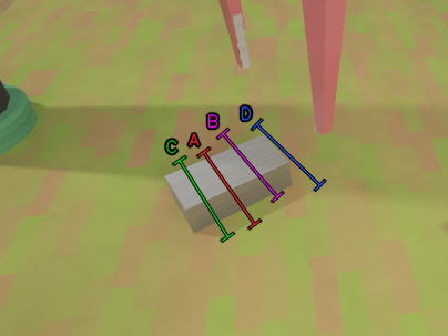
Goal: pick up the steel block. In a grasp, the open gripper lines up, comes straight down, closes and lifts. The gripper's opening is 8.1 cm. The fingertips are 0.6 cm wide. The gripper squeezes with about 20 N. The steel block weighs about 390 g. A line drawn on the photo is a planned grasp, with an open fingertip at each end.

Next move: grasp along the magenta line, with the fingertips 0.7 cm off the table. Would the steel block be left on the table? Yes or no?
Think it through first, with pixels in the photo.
Open fingertips: [222, 133] and [277, 196]
Way in: clear.
The fingers overlap it by 1.3 cm from their tips.
Width at the pads: 3.6 cm
Once gripped, the pads press on it about 10° from head-on.
Weight: about 390 g
Center of mass: [230, 180], 1.8 cm horizontally from the middle of where it's gripped
The pads can hold that.
Answer: No
